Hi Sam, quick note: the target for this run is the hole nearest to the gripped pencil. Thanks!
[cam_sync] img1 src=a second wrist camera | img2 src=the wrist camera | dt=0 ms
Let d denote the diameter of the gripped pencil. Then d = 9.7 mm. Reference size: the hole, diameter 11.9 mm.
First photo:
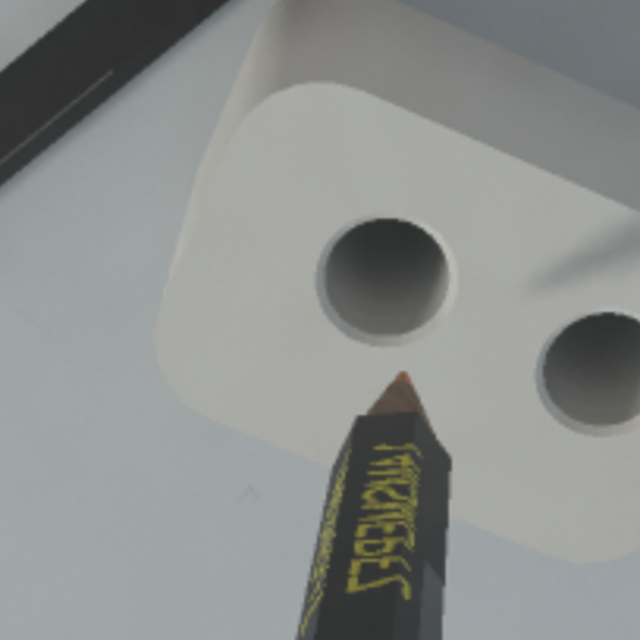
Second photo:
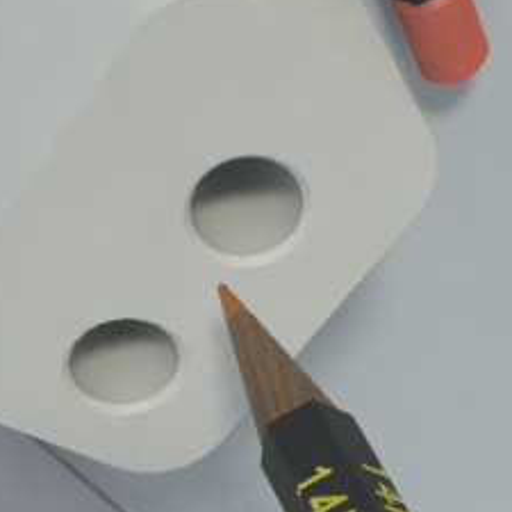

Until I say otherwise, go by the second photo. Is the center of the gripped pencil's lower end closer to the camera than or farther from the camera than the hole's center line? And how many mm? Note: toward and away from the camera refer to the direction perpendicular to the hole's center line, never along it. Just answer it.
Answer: 1 mm closer
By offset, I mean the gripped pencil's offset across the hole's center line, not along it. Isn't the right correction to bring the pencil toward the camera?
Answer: No
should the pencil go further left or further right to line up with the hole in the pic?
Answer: further right
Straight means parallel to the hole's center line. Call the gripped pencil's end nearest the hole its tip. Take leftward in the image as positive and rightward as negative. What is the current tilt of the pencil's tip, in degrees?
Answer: 6°
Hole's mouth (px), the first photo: (386, 281)
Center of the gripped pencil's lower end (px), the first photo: (403, 376)
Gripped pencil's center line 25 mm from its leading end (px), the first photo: (390, 470)
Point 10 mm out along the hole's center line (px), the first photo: (386, 319)
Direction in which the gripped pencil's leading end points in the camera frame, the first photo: [0.07, -0.37, 0.92]
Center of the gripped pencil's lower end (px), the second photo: (221, 287)
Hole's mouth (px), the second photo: (249, 213)
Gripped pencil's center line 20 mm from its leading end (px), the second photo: (294, 418)
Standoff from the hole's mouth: 11 mm
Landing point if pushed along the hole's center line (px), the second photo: (196, 219)
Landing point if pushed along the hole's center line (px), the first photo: (402, 332)
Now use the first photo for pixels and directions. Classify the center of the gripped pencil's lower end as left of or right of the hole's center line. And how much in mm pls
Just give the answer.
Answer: 1 mm right
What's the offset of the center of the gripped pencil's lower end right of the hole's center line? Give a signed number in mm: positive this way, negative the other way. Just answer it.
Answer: 1
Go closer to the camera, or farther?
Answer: Closer.
